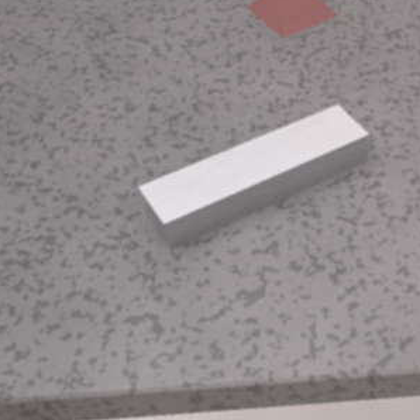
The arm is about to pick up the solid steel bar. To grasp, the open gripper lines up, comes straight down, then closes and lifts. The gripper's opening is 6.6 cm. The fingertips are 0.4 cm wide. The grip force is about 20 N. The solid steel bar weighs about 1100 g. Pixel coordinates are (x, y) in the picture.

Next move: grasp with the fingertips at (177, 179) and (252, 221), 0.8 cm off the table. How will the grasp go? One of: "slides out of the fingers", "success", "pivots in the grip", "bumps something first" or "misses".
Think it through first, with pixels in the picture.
Way in: clear.
The fingers overlap it by 1.7 cm from their tips.
Width at the pads: 4.3 cm
Once gripped, the pads press on it about 20° from head-on.
Weight: about 1100 g
Center of mass: (259, 173), 3.6 cm horizontally from the middle of where it's gripped
That's more twist than the pads can resist.
Answer: pivots in the grip
